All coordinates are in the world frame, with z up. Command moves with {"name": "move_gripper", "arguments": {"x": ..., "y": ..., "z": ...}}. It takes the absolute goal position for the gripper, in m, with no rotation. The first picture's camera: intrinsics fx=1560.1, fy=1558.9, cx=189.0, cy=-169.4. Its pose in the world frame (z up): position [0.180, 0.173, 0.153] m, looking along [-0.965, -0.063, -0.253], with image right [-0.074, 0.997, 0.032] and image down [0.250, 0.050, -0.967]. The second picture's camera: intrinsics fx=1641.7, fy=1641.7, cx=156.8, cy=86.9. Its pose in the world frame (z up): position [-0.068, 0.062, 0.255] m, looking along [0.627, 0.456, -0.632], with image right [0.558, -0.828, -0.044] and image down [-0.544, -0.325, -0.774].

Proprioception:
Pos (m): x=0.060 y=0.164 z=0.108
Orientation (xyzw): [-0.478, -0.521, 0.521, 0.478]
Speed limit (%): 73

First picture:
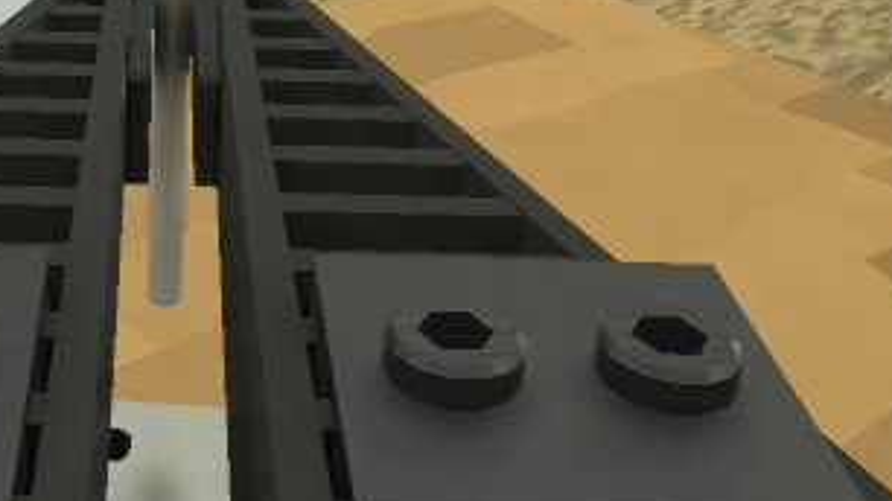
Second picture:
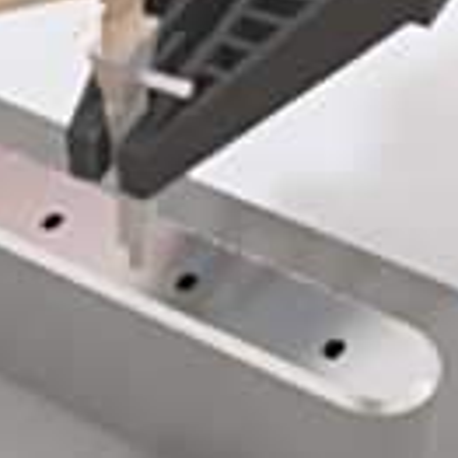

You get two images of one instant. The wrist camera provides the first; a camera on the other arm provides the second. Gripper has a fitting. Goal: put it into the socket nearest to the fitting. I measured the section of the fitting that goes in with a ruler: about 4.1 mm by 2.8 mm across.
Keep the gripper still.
{"name": "move_gripper", "arguments": {"x": 0.060, "y": 0.164, "z": 0.108}}

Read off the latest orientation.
[-0.478, -0.521, 0.521, 0.478]

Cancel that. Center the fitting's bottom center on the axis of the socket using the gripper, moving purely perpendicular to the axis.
{"name": "move_gripper", "arguments": {"x": 0.067, "y": 0.161, "z": 0.108}}
